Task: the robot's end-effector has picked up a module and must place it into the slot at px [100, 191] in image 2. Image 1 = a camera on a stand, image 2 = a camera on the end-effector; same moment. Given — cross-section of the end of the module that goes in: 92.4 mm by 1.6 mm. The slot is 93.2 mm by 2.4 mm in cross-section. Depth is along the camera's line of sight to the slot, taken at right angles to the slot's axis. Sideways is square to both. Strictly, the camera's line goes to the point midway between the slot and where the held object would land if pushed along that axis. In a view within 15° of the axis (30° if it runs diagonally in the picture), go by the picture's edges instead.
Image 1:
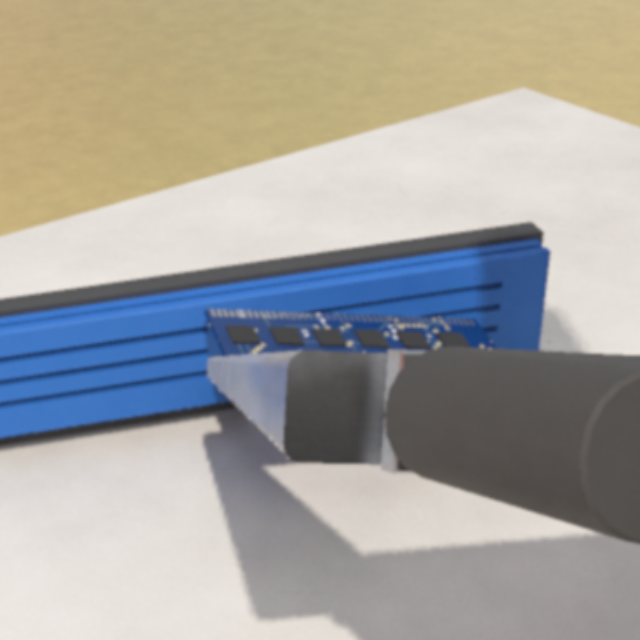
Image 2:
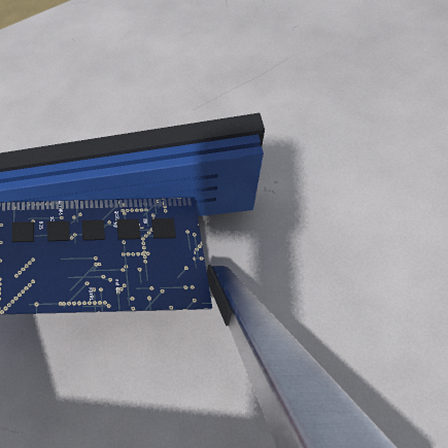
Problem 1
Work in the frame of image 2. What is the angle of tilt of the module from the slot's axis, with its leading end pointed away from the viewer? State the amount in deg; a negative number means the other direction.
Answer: -7
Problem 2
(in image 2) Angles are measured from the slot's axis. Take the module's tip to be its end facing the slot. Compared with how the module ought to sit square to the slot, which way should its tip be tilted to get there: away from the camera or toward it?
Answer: Away from the camera
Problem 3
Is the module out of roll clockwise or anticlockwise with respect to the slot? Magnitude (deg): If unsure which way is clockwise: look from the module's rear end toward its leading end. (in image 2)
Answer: Clockwise, 13°
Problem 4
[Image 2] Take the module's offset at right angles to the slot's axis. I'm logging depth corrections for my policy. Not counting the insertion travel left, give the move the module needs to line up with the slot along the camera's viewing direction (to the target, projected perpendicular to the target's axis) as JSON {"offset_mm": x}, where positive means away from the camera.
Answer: {"offset_mm": -2}
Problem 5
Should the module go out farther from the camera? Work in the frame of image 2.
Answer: No
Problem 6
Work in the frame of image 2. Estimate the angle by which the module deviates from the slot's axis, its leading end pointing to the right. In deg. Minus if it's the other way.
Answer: -2
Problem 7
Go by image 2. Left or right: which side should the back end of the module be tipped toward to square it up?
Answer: Left
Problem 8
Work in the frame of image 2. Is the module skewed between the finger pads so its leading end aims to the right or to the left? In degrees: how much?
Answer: Left, 1°
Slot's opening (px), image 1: [363, 306]
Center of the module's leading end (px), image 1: [343, 315]
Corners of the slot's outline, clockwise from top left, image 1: [226, 323], [497, 282], [497, 289], [226, 330]
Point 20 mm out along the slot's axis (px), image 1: [386, 335]
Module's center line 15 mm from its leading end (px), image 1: [359, 343]
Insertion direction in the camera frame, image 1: [-0.18, -0.49, 0.85]
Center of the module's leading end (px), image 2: [81, 200]
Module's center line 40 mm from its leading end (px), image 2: [86, 293]
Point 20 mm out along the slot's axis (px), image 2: [102, 232]
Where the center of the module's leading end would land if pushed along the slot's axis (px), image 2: [81, 194]
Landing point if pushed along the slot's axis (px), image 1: [340, 311]
